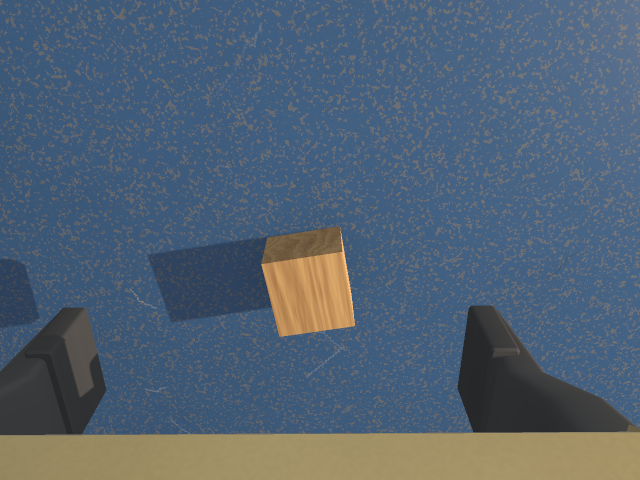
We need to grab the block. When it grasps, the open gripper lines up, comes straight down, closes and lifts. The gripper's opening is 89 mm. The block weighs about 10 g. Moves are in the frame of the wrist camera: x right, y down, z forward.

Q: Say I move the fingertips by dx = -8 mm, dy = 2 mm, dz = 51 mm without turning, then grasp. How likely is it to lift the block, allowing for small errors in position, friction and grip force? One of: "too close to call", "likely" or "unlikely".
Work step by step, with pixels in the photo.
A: Open fingertips: (141, 322) and (397, 321)
Their height above the table: 23 mm
Way in: clear.
Between the pads: nothing. They close 2 mm short of it.
Answer: unlikely

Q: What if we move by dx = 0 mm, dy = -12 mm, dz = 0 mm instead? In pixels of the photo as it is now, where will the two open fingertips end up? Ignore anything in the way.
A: (97, 300) and (462, 298)

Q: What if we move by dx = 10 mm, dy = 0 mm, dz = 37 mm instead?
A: (180, 324) and (459, 323)

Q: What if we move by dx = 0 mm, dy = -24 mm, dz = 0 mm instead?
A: (98, 250) and (462, 248)
